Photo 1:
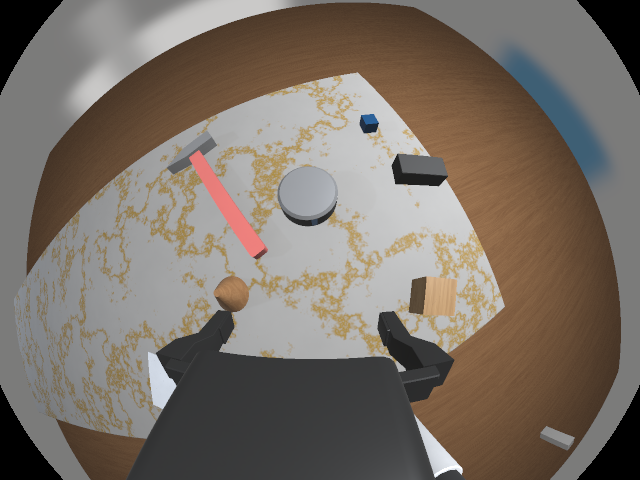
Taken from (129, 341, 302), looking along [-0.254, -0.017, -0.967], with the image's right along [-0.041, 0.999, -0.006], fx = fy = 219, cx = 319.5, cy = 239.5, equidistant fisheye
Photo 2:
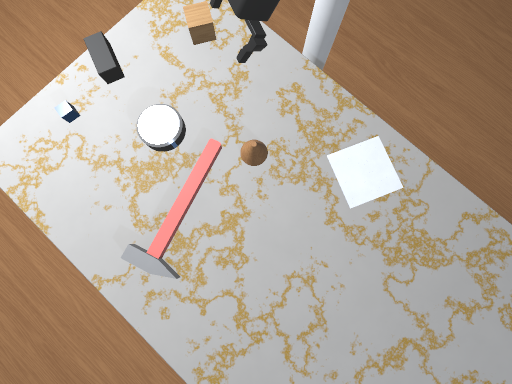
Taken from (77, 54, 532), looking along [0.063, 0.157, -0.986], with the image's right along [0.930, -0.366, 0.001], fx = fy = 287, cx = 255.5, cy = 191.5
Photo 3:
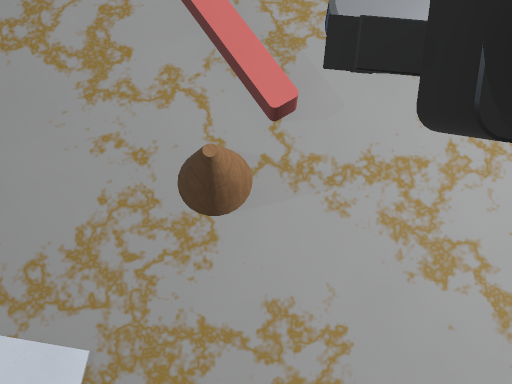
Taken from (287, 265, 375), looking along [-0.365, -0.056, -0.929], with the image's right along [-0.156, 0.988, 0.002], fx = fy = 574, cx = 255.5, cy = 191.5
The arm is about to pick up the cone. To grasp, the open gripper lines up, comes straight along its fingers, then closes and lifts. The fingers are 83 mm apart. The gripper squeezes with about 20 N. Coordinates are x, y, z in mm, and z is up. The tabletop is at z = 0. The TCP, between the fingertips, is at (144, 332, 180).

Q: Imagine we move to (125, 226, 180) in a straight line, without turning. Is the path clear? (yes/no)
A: yes
